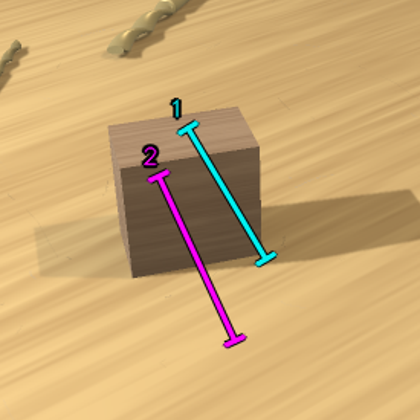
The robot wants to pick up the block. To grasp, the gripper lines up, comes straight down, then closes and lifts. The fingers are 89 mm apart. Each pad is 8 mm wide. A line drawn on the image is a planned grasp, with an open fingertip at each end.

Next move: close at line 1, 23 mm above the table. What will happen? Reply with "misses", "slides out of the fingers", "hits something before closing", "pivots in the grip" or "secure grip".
secure grip
